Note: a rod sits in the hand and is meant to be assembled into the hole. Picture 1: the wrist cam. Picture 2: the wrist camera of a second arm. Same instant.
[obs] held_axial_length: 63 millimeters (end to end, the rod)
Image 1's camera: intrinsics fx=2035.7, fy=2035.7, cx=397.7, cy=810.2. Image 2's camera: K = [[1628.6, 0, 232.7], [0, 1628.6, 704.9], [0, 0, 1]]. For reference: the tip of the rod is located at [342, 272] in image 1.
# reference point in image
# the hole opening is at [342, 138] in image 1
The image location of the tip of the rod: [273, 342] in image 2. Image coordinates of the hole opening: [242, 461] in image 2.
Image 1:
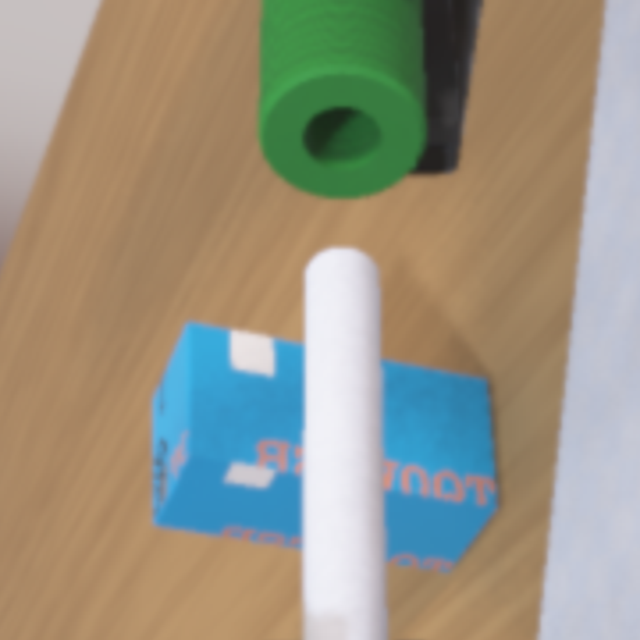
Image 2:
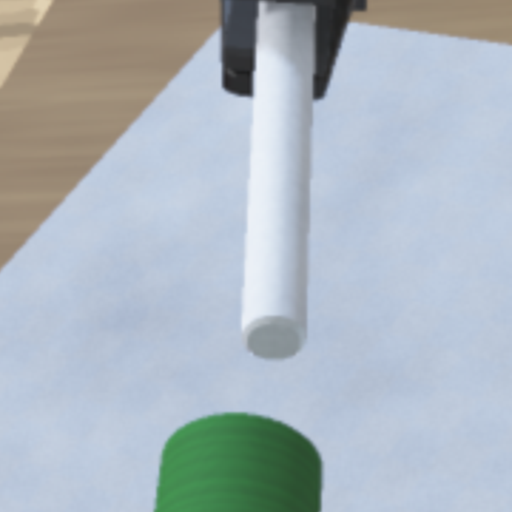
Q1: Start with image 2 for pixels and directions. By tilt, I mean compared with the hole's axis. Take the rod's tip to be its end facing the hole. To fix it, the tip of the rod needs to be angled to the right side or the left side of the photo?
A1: It needs to be angled to the left side.
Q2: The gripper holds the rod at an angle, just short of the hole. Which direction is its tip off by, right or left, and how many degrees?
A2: Right, 2 degrees
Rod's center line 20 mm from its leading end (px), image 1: [344, 490]
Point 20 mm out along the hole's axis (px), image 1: [344, 346]
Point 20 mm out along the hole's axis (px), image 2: [262, 262]
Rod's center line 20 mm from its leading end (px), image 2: [280, 159]
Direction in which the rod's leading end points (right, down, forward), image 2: [-0.04, 0.87, -0.49]
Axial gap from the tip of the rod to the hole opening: 11.7 mm
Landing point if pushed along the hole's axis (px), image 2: [262, 462]
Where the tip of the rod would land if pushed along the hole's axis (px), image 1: [341, 155]
